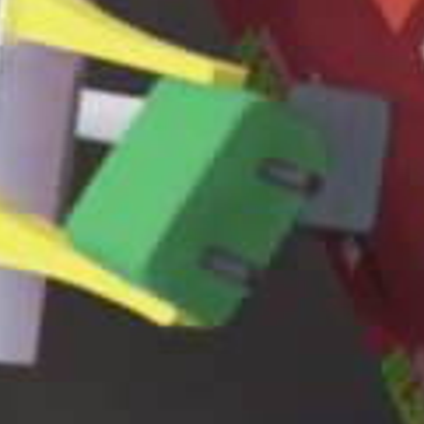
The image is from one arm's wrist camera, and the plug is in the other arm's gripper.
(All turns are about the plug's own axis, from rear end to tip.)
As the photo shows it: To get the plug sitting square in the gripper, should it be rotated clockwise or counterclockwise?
Counterclockwise
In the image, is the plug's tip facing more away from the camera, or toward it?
Toward
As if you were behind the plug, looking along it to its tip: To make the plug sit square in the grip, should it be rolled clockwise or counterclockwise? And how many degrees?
27° clockwise
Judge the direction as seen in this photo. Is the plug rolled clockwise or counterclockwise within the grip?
Clockwise
